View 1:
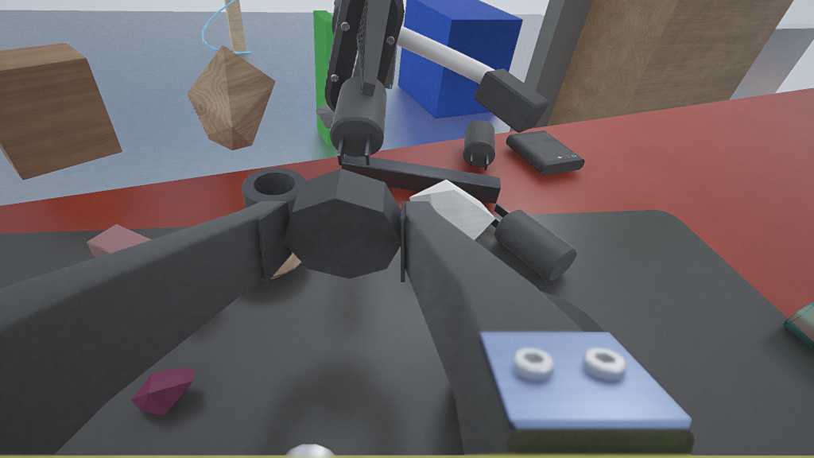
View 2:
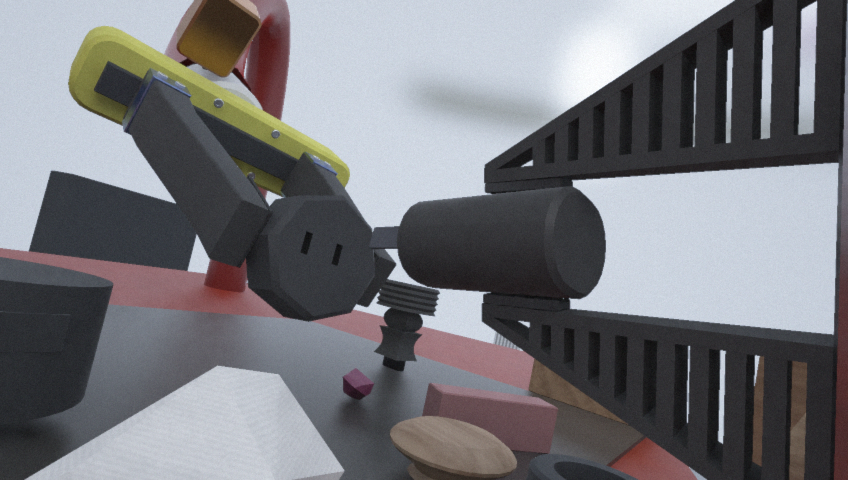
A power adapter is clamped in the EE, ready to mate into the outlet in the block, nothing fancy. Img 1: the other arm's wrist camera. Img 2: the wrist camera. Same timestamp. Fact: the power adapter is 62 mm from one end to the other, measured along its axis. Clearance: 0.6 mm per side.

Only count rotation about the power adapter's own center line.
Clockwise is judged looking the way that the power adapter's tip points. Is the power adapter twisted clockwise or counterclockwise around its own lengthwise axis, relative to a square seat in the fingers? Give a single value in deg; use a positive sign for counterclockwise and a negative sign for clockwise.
-19
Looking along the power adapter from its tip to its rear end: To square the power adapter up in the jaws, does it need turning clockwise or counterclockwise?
Clockwise
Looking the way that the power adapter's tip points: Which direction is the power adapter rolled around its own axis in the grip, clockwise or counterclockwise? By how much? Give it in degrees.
19° clockwise
